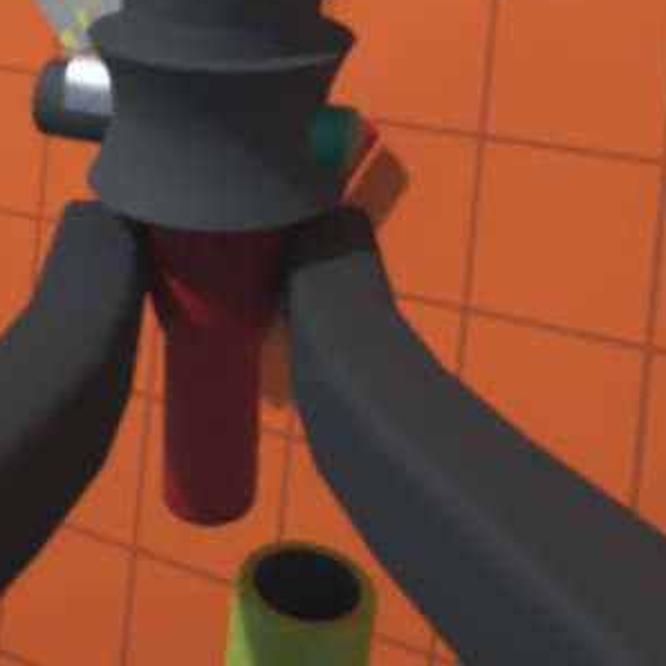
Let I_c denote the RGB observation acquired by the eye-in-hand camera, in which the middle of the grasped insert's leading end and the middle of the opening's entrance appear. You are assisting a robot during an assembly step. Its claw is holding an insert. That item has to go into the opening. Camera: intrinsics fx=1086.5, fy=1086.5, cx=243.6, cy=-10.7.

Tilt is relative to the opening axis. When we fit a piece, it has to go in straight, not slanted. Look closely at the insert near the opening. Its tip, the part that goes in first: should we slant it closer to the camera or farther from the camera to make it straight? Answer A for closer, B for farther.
A
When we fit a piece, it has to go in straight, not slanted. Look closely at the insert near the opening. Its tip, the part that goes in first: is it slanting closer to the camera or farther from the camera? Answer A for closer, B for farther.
B
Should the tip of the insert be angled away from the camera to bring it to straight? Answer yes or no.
no
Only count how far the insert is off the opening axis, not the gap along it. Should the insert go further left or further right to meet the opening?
right
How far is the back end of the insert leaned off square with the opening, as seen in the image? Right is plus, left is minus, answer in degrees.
-4°
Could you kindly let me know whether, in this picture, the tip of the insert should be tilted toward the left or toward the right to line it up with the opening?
The tip should be tilted toward the left.
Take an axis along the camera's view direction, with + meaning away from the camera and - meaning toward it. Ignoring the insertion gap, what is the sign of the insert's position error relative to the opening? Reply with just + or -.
+
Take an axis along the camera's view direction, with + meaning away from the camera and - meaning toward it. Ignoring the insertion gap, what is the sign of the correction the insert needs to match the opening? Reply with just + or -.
-
